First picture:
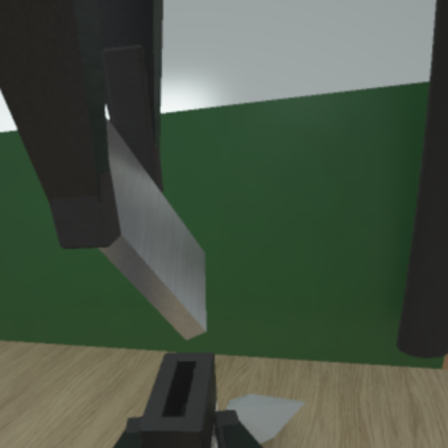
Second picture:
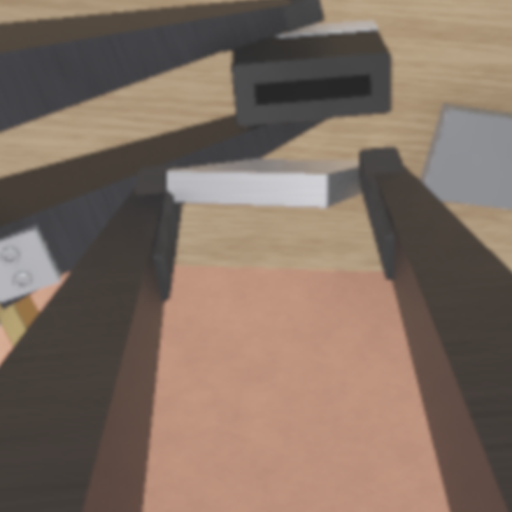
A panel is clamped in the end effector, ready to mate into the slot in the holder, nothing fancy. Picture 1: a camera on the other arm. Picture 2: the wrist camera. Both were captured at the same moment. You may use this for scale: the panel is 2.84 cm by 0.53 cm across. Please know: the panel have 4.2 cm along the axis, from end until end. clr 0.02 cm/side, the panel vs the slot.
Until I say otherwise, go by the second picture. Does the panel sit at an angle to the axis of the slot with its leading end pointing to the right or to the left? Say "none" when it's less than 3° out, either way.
Right
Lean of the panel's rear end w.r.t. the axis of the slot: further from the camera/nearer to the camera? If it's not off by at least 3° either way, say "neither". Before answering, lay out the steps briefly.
Leading end at (317, 172)
30 mm back along its center line: (269, 182)
If it were straight, that would be at (332, 254)
The difference has a component of 66.8 px nearer to the camera
At about 4.7 px/mm, that's 66.8 / 4.7 = 14.2 mm
Its rear end leans asin(14.2 / 30) = 28° that way, so its leading end points further from the camera
=> Nearer
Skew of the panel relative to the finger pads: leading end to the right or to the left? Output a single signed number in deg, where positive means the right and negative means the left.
20
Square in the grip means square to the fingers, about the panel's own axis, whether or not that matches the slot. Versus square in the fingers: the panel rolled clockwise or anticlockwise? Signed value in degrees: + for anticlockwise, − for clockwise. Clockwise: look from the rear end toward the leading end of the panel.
-5
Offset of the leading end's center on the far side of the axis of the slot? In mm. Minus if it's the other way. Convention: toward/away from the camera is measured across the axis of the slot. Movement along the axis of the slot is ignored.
6.6
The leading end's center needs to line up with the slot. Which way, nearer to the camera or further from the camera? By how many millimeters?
6.6 mm nearer
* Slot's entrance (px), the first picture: (180, 385)
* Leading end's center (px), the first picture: (196, 293)
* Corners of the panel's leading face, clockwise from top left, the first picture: (188, 262), (205, 253), (206, 332), (186, 340)
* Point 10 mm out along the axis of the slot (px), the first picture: (177, 355)
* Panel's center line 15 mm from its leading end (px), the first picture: (160, 249)
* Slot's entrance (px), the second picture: (313, 90)
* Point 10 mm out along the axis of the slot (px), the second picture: (316, 107)
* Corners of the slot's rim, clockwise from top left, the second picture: (254, 84), (370, 74), (371, 96), (256, 106)
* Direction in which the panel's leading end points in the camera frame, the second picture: [0.32, 0.02, 0.95]
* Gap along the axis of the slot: 28.3 mm
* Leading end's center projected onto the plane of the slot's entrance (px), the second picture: (307, 116)
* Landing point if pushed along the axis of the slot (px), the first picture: (203, 389)
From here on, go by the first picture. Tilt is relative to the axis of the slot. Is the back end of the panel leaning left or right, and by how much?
Left, 29°
